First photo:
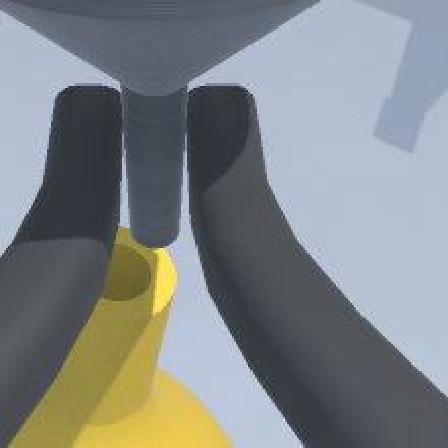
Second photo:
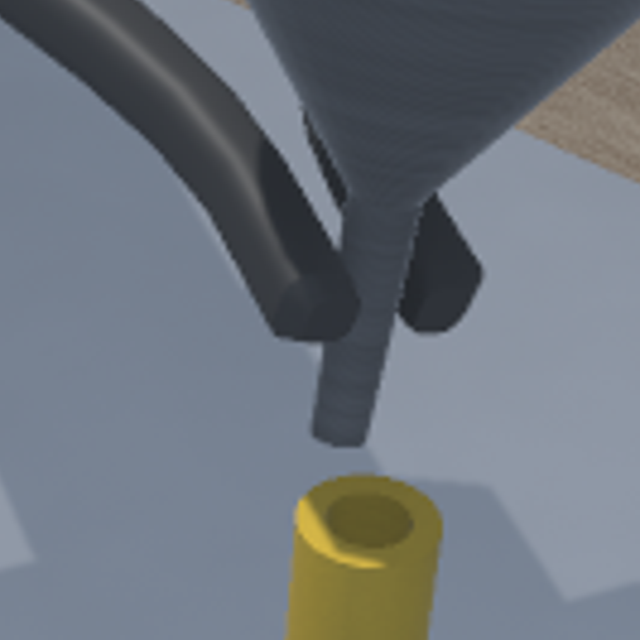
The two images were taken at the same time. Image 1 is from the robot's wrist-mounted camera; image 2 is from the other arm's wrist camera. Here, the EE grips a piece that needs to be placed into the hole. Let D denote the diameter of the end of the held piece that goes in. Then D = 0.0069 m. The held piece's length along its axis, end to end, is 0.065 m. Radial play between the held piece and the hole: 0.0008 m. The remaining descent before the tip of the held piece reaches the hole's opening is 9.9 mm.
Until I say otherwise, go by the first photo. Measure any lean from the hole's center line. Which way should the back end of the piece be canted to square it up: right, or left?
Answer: It should be canted right.

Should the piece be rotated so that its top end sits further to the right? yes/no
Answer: yes

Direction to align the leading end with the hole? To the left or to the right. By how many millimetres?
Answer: Left, 3.4 mm

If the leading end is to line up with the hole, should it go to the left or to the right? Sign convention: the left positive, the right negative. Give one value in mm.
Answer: 3.4

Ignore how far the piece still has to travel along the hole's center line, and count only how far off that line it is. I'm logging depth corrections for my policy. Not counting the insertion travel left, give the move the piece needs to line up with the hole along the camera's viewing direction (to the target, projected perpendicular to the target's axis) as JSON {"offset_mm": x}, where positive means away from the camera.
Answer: {"offset_mm": 1.6}

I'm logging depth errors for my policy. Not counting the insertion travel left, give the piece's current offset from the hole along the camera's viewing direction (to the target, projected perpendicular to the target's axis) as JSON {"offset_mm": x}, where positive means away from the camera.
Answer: {"offset_mm": -1.6}

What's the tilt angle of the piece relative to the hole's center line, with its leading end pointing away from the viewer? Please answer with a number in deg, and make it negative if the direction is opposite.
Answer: 7

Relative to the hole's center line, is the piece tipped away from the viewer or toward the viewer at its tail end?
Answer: Toward
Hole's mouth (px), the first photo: (115, 271)
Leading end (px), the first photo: (155, 228)
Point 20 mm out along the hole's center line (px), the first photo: (140, 144)
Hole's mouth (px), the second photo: (369, 520)
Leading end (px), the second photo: (338, 434)
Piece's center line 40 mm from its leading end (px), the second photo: (417, 31)
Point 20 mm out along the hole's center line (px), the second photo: (388, 352)
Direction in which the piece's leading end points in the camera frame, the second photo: [-0.13, 0.86, 0.49]
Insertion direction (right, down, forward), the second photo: [-0.03, 0.78, 0.63]
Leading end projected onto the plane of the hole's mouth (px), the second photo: (330, 514)
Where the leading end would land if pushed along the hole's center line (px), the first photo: (141, 289)
